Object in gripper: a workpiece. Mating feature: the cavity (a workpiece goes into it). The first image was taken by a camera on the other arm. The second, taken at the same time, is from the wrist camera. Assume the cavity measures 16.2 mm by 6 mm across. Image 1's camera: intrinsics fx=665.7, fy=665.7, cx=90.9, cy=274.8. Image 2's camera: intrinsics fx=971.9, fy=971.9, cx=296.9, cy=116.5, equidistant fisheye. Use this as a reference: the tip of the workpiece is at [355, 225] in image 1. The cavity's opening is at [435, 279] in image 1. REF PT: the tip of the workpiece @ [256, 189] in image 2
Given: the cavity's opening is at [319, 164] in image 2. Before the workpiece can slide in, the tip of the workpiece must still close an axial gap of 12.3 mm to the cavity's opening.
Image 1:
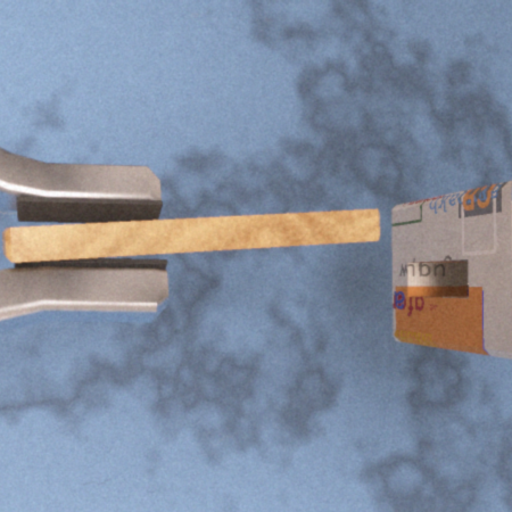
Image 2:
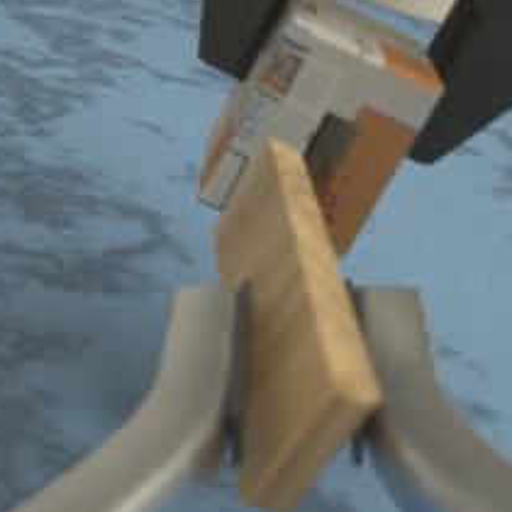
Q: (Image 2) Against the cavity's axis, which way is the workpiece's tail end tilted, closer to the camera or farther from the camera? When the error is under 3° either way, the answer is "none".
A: none
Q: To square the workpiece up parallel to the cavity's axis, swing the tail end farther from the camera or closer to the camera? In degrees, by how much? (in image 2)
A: 1° farther
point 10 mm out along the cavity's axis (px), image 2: [323, 192]
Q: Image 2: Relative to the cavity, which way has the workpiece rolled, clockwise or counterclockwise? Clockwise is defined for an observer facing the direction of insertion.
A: clockwise
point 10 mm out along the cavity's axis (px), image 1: [377, 279]
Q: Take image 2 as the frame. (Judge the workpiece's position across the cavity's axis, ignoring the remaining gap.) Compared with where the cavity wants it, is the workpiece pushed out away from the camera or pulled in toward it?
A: Pulled in
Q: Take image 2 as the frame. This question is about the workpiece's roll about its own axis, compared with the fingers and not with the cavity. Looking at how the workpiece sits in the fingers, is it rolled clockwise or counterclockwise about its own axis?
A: clockwise
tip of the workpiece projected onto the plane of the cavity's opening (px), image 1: [425, 225]
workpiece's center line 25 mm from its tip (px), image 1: [211, 232]
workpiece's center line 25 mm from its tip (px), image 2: [273, 275]
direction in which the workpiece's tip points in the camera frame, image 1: [0.99, -0.06, 0.16]
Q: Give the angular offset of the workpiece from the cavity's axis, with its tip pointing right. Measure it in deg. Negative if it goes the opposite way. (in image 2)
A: -5
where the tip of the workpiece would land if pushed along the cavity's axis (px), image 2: [257, 154]
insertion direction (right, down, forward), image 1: [1.00, 0.00, 0.09]
